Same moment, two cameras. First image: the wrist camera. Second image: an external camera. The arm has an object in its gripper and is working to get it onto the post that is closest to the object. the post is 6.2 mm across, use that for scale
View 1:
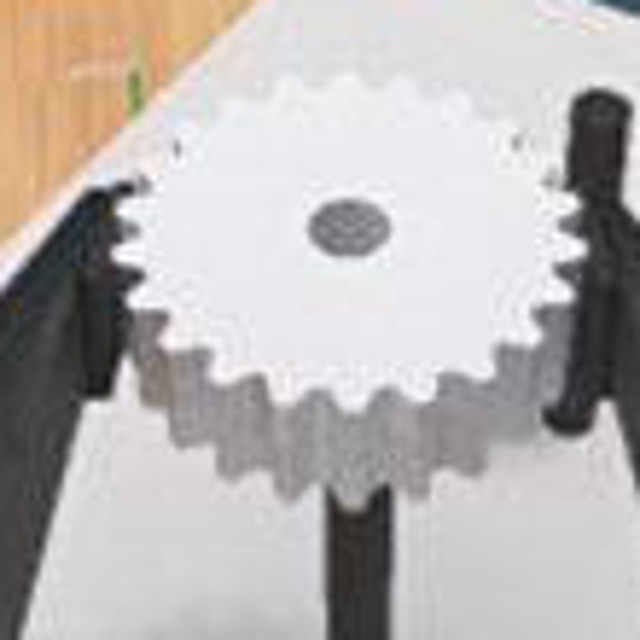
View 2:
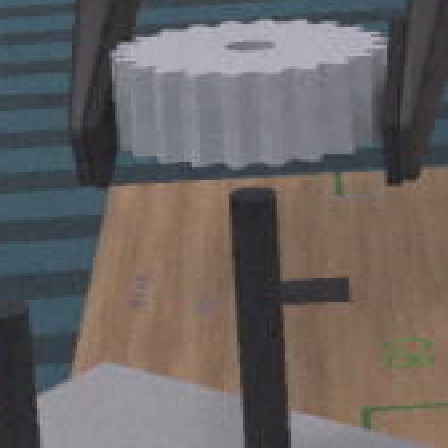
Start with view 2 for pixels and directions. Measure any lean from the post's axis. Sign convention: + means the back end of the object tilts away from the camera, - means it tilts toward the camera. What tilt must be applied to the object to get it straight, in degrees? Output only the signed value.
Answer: -3
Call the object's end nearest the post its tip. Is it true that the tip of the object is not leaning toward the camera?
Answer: No
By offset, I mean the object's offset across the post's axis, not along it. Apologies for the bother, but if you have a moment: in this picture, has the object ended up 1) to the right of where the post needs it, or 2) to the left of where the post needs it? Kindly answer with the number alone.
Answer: 1
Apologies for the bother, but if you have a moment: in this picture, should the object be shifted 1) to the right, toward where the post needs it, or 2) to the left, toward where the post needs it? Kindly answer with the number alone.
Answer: 2
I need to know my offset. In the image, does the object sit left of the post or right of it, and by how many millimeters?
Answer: Right of it, 1 mm
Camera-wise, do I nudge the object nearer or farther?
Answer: farther
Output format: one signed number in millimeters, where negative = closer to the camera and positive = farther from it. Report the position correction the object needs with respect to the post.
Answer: 1
